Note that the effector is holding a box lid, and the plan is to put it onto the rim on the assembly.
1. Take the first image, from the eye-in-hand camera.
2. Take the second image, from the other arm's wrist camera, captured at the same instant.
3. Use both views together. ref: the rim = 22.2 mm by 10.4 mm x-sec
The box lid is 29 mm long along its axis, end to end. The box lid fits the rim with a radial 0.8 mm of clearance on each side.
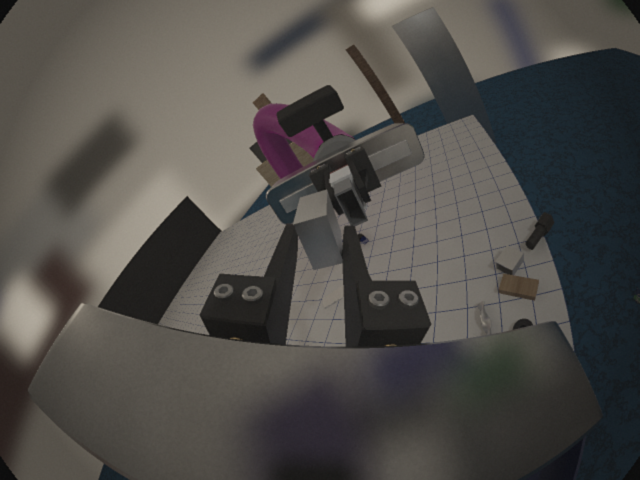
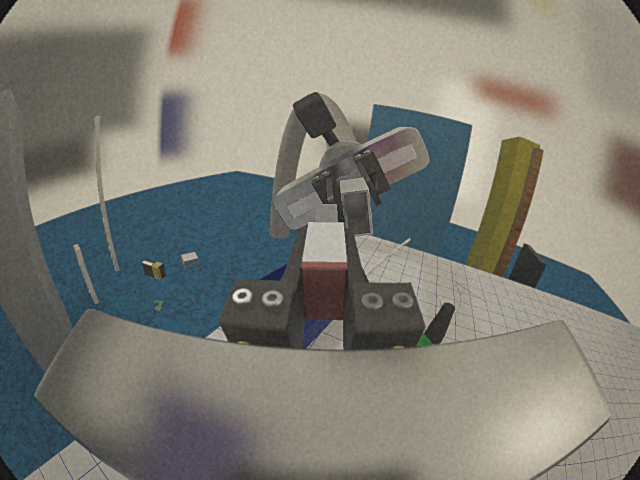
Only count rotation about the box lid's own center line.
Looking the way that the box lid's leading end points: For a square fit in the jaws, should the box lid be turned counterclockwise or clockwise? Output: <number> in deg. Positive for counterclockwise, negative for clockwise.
-19.6

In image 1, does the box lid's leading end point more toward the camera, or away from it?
Away
